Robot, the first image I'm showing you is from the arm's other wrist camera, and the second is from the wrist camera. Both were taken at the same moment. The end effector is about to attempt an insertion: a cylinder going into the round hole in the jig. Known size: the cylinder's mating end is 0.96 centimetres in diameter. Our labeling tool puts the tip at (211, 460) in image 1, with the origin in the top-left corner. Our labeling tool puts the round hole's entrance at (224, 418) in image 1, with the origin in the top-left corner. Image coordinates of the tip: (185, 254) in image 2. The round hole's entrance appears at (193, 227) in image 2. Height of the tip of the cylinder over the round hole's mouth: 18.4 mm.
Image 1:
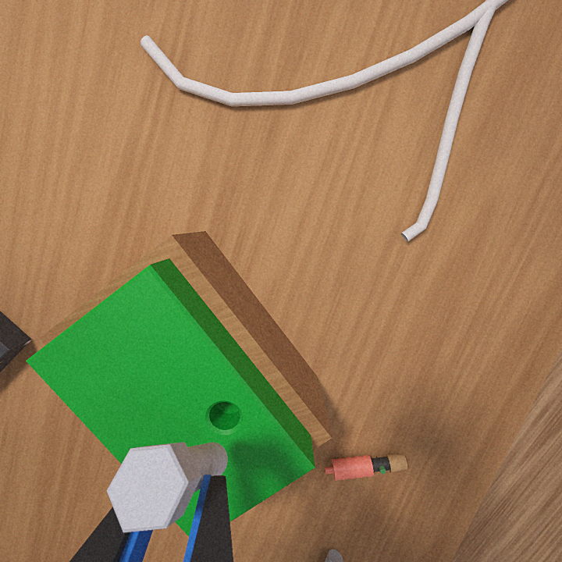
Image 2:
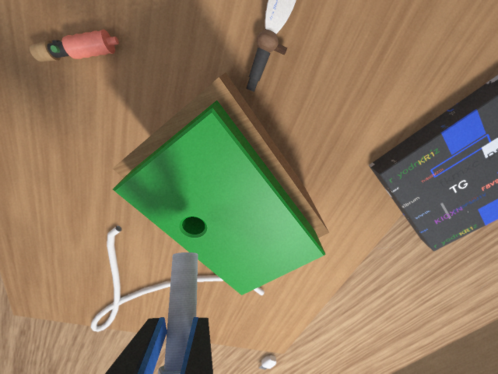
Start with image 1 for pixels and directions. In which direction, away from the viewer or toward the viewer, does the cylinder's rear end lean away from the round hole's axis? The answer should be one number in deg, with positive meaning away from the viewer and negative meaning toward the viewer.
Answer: -32

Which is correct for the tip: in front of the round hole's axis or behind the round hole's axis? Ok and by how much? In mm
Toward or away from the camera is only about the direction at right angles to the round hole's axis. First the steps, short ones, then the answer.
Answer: Image 1: tip at (211, 460), round hole at (224, 418)
Image 2: tip at (185, 254), round hole at (193, 227)
Let g be the gap along the axis, d the offset away from image 1's camera, and s the offset to the right in image 1
s ≈ 0.0 mm
In image 1 it looks 11.8 mm out along the axis: 0.56 g + 0.83 d = 11.8
In image 2 it looks 10.8 mm out along the axis: 0.66 g - 0.75 d + 0.02 s = 10.8
Solving: g = 18.4 mm, d = 1.8 mm
So: 1.8 mm behind

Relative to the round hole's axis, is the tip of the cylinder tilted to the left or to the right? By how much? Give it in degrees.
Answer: 12 deg right
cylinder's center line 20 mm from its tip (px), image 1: (189, 469)
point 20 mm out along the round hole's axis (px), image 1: (211, 459)
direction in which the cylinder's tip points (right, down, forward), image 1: [0.06, 0.40, 0.91]
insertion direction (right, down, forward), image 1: [0.01, -0.18, 0.98]
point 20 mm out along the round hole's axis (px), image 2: (183, 261)
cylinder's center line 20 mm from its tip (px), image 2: (182, 313)
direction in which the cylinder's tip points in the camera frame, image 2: [-0.07, -0.89, 0.44]
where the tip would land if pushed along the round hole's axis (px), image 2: (193, 224)
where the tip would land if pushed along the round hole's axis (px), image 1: (222, 422)

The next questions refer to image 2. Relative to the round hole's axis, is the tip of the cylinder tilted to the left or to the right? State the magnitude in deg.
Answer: 13 deg left

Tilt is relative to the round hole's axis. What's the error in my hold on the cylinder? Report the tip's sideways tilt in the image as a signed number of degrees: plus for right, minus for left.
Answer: -13°
